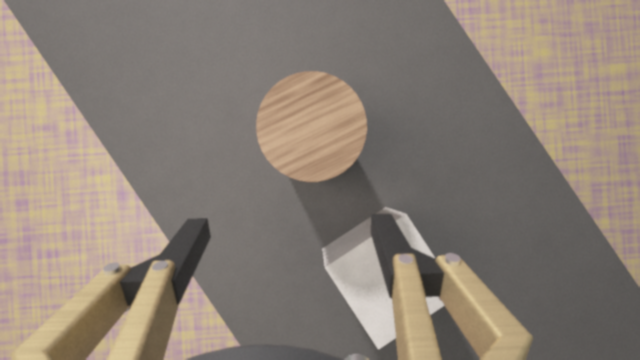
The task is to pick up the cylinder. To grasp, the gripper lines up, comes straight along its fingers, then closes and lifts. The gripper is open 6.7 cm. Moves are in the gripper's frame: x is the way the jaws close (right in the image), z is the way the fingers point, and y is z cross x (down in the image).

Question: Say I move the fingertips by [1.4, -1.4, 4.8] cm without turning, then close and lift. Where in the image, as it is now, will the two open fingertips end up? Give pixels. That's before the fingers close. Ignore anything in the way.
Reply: [256, 155] and [383, 152]

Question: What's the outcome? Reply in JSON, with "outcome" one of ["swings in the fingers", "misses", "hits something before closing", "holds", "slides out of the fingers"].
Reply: {"outcome": "holds"}
